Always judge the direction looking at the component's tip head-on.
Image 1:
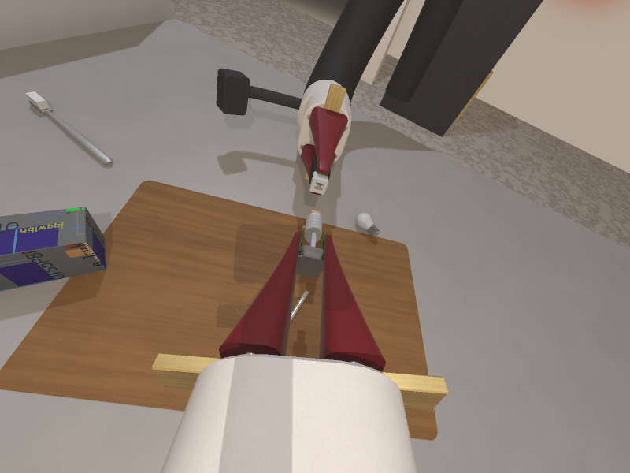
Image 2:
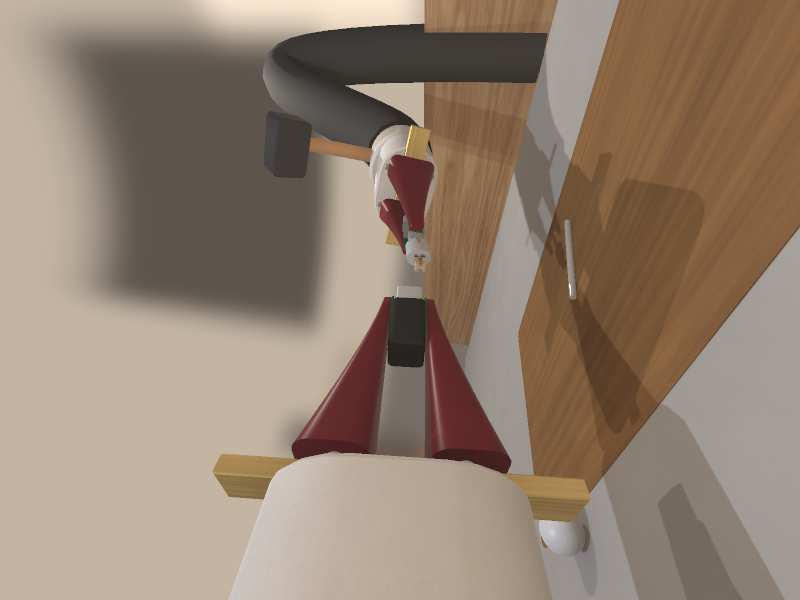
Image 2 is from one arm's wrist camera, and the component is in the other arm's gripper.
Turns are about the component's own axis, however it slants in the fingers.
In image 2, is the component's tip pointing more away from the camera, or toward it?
Toward
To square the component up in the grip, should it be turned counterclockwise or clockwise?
Clockwise
